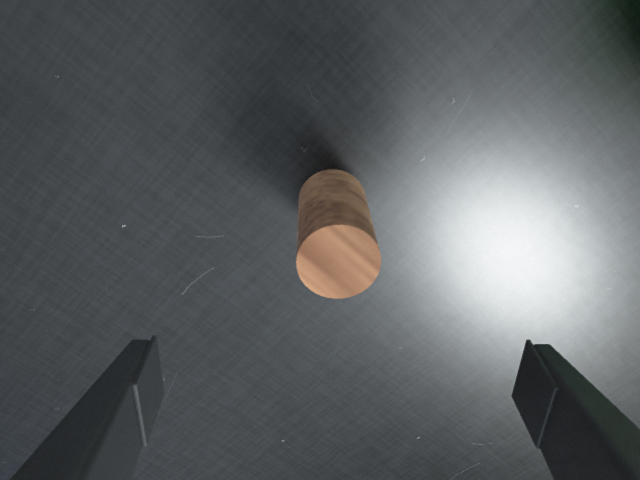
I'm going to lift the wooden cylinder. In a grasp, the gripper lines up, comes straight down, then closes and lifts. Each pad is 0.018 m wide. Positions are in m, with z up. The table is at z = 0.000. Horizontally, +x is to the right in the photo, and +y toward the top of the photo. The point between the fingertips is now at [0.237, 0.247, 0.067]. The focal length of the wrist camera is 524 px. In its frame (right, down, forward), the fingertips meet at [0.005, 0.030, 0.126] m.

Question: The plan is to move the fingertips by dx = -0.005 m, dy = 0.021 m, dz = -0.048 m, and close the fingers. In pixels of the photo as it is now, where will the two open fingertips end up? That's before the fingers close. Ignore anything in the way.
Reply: [174, 203] and [457, 209]

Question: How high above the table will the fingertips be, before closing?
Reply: 0.018 m

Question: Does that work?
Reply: Yes

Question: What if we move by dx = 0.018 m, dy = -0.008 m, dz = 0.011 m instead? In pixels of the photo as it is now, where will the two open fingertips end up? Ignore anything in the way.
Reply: [231, 423] and [603, 425]

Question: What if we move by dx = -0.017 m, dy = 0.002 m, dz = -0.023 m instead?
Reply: [119, 303] and [431, 308]

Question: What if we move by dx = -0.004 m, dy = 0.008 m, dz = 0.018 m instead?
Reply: [112, 392] and [535, 396]

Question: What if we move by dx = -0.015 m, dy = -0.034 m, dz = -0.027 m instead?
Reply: [149, 391] and [422, 394]

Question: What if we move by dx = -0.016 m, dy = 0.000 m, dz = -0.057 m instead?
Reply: [156, 250] and [411, 255]

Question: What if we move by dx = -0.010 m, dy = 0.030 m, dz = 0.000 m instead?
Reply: [95, 256] and [497, 263]

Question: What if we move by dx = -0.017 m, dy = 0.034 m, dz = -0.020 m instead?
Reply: [91, 201] and [444, 208]

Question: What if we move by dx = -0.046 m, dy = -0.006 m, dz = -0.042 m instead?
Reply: [49, 292] and [325, 296]
